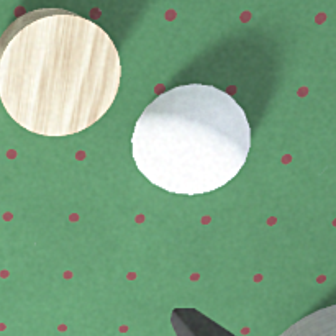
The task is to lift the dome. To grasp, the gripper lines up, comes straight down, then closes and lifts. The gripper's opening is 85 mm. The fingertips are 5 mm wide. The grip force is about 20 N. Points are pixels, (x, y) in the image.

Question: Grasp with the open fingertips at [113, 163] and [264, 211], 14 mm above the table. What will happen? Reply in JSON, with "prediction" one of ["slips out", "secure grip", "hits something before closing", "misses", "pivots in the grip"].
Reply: {"prediction": "slips out"}
